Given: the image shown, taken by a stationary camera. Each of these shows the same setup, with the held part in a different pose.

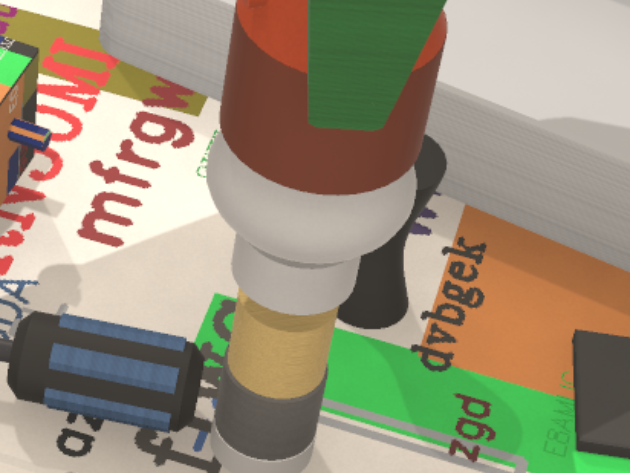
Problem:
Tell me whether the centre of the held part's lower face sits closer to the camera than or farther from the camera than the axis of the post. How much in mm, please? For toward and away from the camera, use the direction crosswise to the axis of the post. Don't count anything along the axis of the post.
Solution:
0 mm
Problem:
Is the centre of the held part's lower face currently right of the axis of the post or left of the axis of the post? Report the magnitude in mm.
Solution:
0 mm
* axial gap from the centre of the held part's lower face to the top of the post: 8 mm

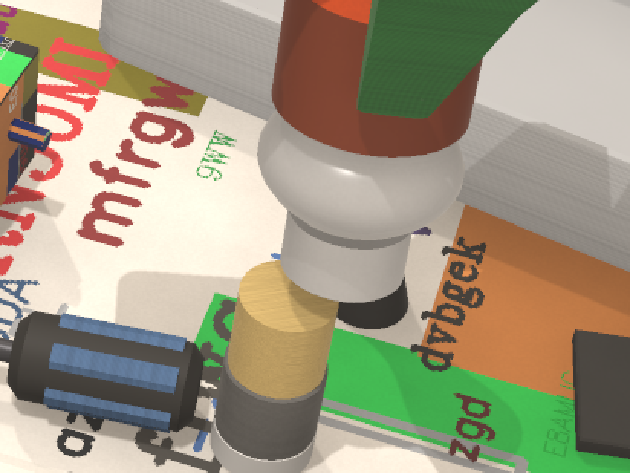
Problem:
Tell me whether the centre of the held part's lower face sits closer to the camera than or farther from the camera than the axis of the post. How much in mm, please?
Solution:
farther, 7 mm
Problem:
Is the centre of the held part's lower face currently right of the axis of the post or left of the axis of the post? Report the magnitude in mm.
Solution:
right, 10 mm
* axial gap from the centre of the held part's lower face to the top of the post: 6 mm

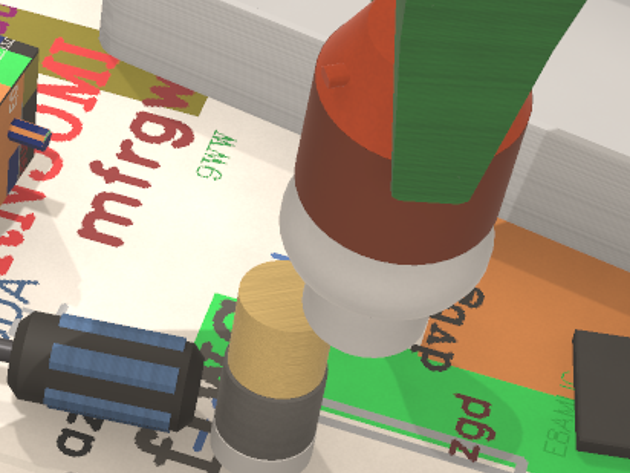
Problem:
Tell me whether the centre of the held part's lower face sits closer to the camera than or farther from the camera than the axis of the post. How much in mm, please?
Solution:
closer, 6 mm
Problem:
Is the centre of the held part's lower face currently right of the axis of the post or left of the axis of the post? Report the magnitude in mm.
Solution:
right, 17 mm
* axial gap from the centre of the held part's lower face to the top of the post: 7 mm

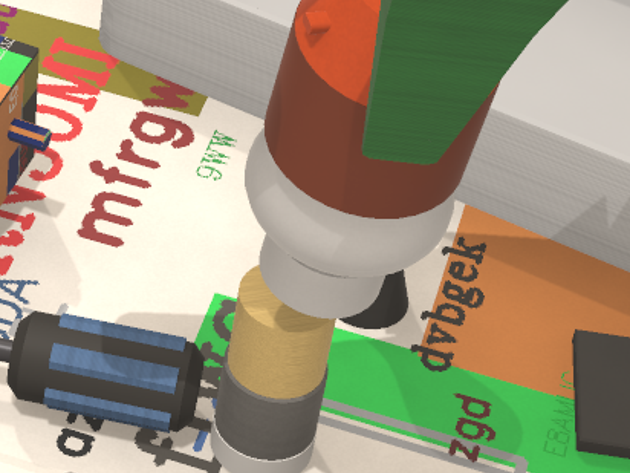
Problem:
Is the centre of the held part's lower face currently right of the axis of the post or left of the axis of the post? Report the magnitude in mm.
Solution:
right, 6 mm
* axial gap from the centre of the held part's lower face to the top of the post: 9 mm

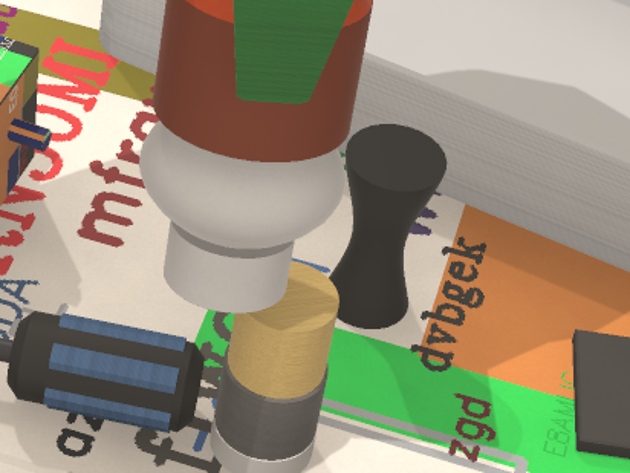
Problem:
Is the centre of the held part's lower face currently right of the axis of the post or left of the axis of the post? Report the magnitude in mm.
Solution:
left, 15 mm
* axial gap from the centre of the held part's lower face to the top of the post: 3 mm

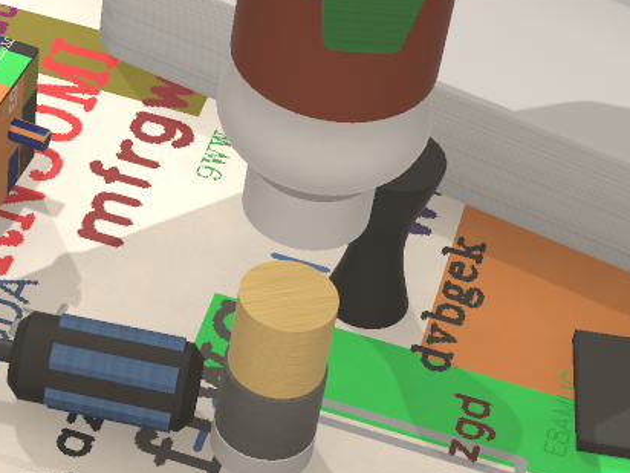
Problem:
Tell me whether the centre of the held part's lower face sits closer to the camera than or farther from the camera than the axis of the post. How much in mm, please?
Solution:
0 mm
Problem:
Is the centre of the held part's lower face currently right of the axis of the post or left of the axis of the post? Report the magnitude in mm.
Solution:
0 mm
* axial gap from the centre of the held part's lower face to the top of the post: 28 mm

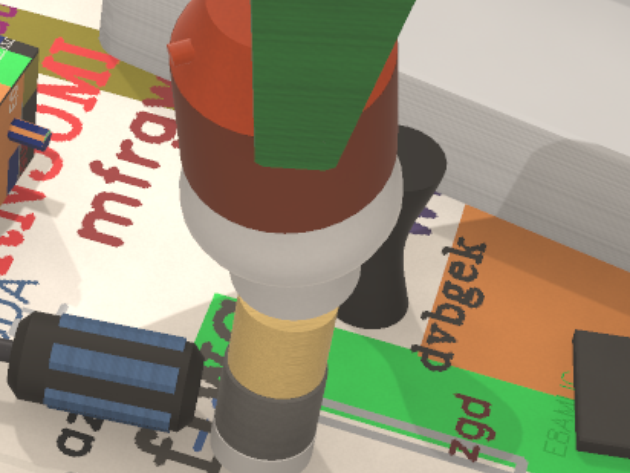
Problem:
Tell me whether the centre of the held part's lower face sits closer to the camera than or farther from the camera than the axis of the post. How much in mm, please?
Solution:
closer, 17 mm
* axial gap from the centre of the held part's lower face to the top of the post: 26 mm

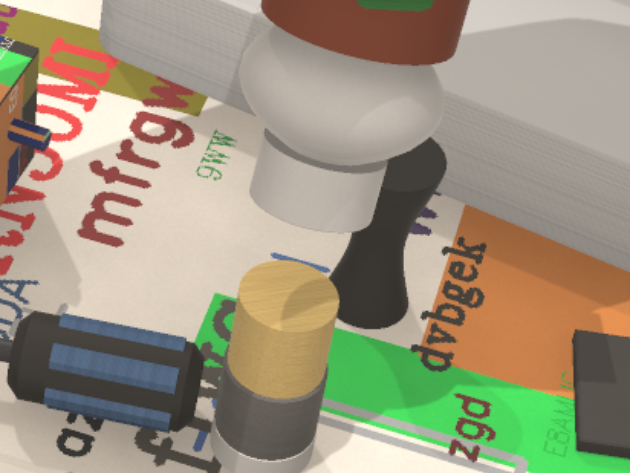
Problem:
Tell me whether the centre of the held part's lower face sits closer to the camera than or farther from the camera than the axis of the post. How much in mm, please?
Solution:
farther, 9 mm
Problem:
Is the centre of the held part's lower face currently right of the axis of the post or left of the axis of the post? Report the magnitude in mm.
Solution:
right, 1 mm
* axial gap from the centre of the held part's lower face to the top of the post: 21 mm
